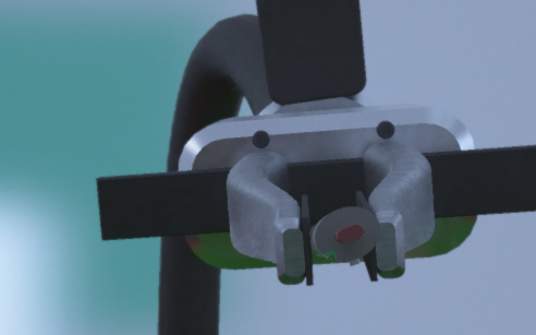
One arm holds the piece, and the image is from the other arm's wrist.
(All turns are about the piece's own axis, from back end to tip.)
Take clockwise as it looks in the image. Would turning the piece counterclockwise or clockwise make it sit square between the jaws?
clockwise
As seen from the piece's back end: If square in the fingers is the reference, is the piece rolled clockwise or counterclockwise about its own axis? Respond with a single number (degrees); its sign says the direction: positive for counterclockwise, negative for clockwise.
-16
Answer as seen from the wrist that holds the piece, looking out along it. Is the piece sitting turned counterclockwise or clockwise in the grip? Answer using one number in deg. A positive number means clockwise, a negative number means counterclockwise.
+16
